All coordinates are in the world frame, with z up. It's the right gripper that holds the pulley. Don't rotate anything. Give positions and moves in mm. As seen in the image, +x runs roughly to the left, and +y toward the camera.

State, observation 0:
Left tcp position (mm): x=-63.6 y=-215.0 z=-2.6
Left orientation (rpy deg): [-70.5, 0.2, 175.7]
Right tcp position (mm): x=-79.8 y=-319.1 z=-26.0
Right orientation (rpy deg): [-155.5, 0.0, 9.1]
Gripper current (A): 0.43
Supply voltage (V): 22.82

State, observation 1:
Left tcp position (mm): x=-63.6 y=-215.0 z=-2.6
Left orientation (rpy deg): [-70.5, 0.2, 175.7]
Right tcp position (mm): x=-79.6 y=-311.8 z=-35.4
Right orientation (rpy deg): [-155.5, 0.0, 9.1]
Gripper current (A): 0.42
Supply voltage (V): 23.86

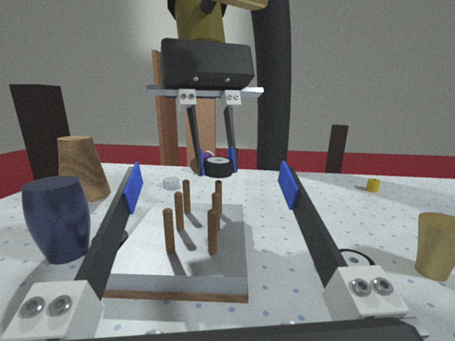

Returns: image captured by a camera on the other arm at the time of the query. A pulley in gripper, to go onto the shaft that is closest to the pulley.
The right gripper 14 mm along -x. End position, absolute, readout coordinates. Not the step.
x=-93.6 y=-311.8 z=-35.4

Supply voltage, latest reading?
23.86 V

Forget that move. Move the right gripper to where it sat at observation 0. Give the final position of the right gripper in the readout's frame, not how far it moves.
x=-79.8 y=-319.1 z=-26.0
